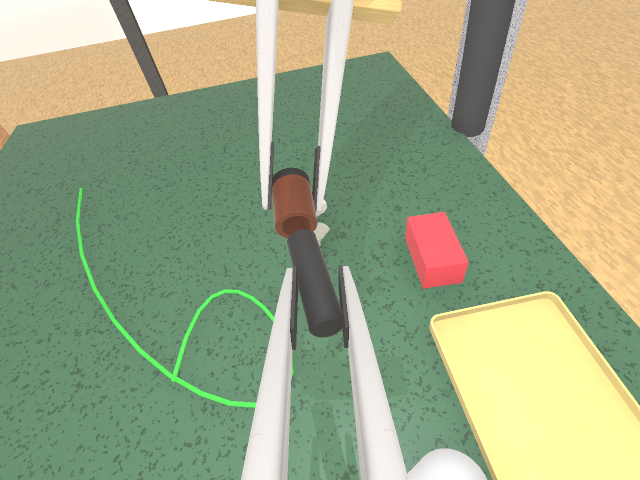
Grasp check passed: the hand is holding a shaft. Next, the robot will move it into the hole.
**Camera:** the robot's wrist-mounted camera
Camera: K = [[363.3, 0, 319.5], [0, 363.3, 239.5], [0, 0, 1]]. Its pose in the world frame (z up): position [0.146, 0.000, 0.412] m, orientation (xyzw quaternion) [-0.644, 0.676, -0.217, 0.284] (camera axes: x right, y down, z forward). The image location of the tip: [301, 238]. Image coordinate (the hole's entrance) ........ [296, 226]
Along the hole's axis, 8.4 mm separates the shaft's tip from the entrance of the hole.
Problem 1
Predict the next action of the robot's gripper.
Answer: Swing the shaft's tail end 6° left and 7° away from the camera, pivoting on its tip. Shift the shaft 2 mm left and 1 mm toward the camera. Then guide it straight in.
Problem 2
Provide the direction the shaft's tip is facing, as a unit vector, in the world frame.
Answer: [0.97, 0.24, -0.03]
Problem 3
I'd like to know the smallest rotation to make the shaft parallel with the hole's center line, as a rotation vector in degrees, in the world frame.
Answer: [1, -6, -6]
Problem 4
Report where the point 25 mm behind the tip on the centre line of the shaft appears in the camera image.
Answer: [312, 275]
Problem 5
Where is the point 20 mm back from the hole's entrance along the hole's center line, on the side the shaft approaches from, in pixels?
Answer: [300, 257]
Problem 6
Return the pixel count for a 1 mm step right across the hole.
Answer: 1.9
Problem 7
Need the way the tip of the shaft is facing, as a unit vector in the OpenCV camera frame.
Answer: [-0.24, -0.69, 0.69]
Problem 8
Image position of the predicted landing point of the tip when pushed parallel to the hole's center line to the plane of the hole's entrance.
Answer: [299, 226]
